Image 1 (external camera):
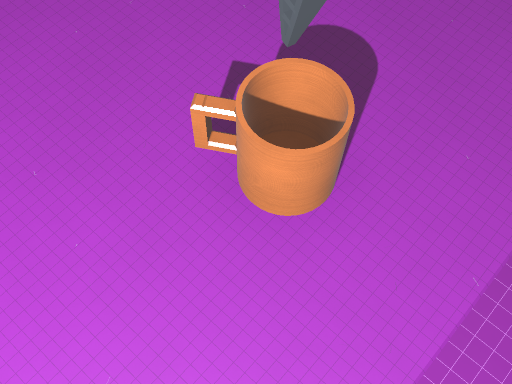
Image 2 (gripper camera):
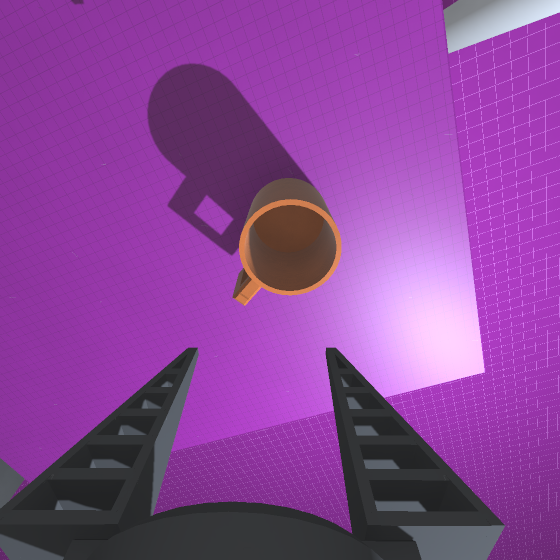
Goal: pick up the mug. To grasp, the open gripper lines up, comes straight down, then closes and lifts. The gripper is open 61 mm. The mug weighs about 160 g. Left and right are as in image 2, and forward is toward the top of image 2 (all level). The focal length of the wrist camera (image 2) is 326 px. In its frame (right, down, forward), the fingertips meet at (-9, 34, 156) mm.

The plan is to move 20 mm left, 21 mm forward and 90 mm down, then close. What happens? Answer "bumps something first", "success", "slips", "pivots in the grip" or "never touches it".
success

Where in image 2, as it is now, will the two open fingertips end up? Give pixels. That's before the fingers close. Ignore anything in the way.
(196, 243) and (283, 243)

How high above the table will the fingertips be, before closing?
65 mm

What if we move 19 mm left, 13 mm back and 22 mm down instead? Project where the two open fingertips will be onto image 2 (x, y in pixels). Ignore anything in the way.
(175, 343) and (285, 343)

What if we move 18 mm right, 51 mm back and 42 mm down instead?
(248, 371) and (340, 371)
